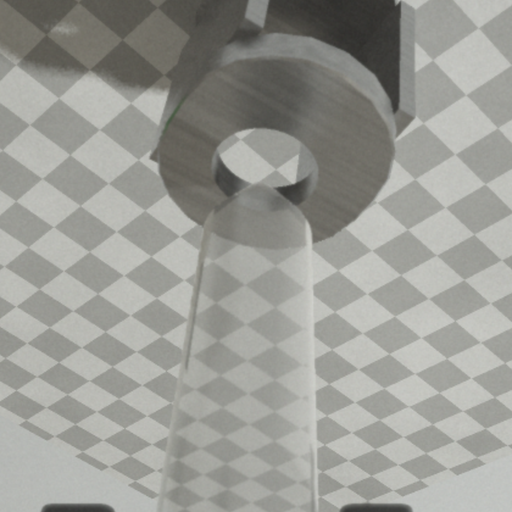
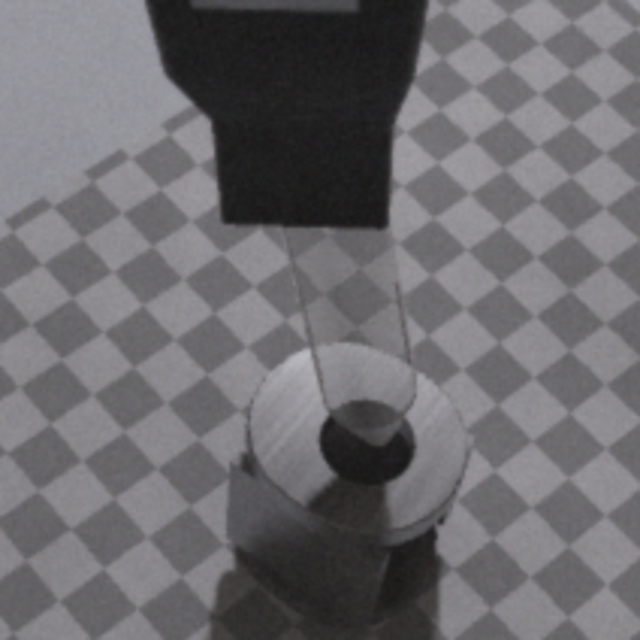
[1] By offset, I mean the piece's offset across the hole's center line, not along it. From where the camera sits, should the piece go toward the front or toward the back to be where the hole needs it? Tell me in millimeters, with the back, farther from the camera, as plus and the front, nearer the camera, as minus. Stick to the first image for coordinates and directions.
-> -1.7 mm

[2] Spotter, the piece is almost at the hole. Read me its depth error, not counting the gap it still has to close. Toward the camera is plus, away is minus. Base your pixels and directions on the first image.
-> -1.7 mm

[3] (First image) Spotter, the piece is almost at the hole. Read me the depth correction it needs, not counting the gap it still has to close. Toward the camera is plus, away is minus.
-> +1.7 mm

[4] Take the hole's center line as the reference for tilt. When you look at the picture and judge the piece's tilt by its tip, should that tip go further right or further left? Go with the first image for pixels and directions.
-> The tip should go further right.

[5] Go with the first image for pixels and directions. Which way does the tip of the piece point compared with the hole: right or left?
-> Left

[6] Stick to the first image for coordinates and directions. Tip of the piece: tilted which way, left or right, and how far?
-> 3° to the left

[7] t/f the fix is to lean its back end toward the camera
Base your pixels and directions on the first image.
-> false

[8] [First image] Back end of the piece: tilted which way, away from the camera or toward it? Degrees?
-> Toward the camera, 14°

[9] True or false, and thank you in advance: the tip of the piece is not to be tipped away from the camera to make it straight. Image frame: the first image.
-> True
